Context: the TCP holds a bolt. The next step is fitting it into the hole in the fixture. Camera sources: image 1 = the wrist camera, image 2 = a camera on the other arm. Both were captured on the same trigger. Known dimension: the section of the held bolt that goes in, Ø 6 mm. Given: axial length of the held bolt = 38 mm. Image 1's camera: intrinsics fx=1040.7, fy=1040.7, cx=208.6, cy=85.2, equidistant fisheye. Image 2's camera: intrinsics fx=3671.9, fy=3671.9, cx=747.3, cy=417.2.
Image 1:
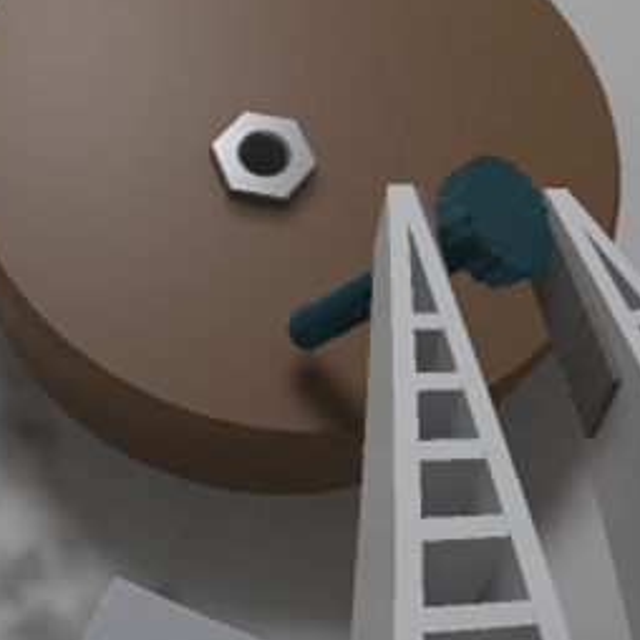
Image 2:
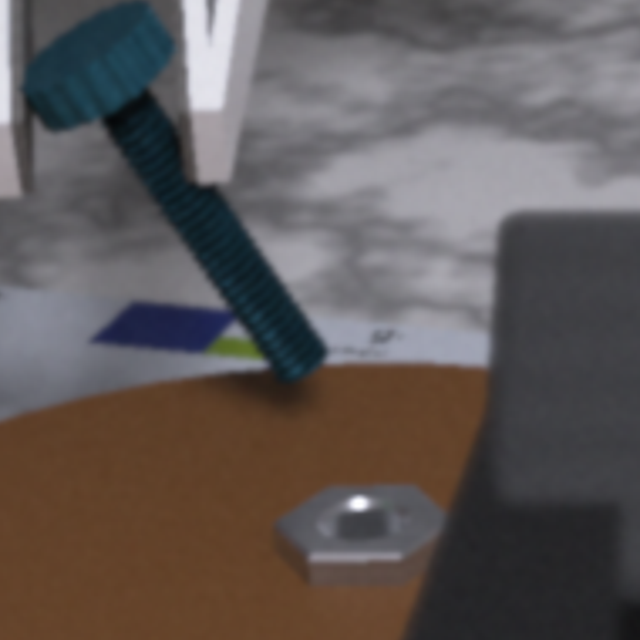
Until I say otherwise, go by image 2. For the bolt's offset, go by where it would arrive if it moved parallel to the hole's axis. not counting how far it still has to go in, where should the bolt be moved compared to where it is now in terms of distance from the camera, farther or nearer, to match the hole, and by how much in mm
nearer, 29.0 mm

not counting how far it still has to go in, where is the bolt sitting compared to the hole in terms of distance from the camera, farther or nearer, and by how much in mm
farther, 29.0 mm

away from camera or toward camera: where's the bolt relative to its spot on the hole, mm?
away from camera, 29.0 mm

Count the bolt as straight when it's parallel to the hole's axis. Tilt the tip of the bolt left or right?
Left

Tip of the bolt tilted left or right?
Right

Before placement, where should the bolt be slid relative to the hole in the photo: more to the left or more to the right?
It should be slid more to the right.

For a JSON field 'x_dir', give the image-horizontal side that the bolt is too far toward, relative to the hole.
left

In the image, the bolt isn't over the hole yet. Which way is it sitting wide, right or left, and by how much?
Left, 4.3 mm
